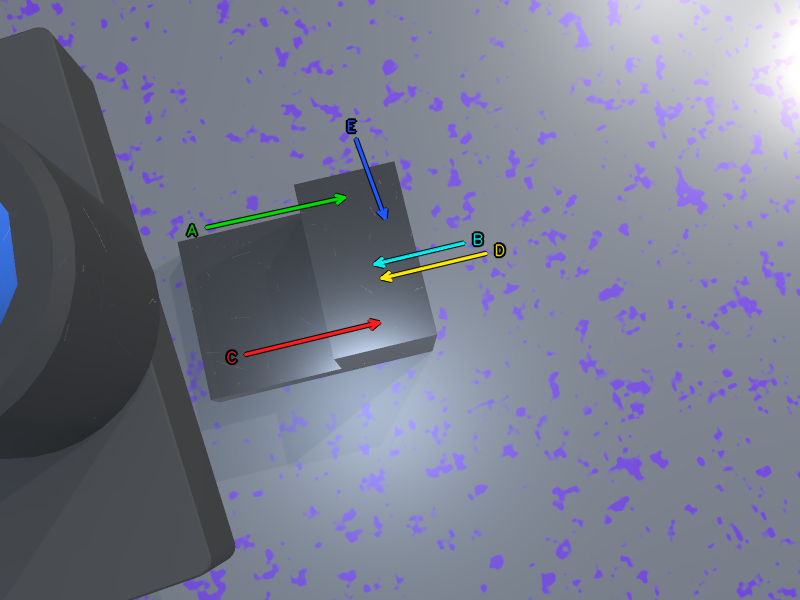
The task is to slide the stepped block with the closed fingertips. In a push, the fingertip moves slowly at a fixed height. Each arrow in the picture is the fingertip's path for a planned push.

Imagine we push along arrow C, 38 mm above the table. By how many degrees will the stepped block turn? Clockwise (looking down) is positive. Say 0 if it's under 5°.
-26
